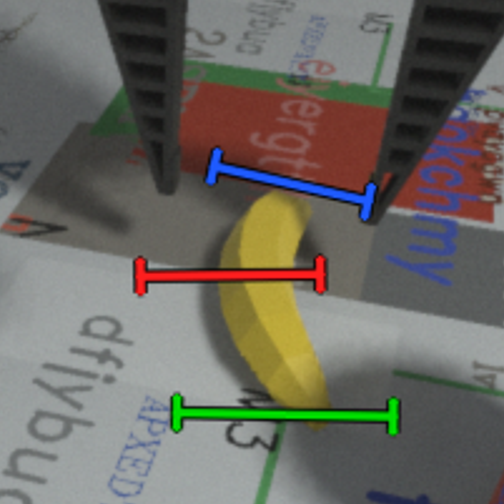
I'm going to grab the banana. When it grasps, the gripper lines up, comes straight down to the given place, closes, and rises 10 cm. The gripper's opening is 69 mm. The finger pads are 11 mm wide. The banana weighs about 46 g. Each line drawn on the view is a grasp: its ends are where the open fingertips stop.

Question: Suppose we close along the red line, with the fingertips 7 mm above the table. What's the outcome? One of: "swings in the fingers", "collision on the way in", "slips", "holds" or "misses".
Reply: holds
